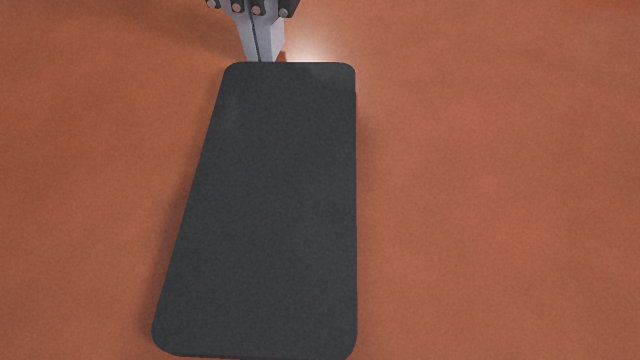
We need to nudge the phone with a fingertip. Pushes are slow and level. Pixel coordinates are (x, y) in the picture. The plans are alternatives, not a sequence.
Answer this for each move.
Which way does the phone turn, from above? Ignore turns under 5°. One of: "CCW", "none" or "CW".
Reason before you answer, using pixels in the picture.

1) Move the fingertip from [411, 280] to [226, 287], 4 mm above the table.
Center of mass: [276, 177]
Looking along the push, its line passes 54 mm left of the center of mass.
Pushing on the left turns it clockwise.
Answer: CW

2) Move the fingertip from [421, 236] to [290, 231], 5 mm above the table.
Center of mass: [276, 177]
Looking along the push, its line passes 29 mm left of the center of mass.
Pushing on the left turns it clockwise.
Answer: CW

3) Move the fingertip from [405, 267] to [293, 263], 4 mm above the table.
Center of mass: [276, 177]
Looking along the push, its line passes 44 mm left of the center of mass.
Pushing on the left turns it clockwise.
Answer: CW

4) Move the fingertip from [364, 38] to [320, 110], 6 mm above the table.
Center of mass: [276, 177]
Looking along the push, its line passes 1 mm left of the center of mass.
That leaves almost no lever to turn it.
Answer: none
